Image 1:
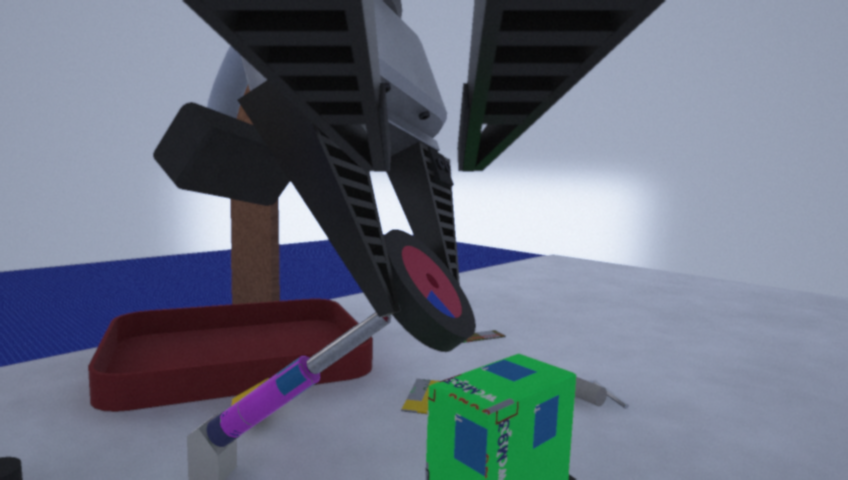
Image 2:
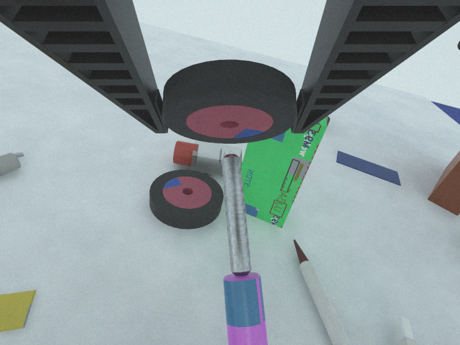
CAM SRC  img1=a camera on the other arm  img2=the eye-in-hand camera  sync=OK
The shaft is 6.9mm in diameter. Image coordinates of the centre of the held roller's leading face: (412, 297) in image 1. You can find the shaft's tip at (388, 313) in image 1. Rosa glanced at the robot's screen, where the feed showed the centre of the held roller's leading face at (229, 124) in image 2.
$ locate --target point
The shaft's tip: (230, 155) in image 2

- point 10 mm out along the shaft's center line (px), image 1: (408, 299)
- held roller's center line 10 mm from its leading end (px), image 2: (229, 100)
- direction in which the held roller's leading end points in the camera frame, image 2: [0.00, 0.98, -0.21]
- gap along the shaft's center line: 12.2 mm
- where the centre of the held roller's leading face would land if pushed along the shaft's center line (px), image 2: (232, 155)
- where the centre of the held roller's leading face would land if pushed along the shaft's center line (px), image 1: (387, 314)
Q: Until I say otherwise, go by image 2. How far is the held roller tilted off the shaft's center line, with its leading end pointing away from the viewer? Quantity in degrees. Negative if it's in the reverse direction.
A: 2
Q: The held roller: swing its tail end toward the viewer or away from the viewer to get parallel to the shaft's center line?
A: away
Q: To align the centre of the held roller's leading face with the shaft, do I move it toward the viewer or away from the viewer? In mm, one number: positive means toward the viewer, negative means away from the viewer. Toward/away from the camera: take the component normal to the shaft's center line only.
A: 0.3
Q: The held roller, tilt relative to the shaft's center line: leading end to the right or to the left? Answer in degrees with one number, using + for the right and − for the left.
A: -5
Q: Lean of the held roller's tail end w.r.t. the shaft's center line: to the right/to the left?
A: right
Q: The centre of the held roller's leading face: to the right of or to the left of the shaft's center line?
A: right
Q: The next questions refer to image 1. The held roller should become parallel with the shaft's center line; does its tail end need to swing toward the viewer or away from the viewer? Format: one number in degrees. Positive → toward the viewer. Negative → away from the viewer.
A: -4
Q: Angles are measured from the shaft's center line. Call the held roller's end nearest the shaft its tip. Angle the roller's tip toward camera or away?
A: toward
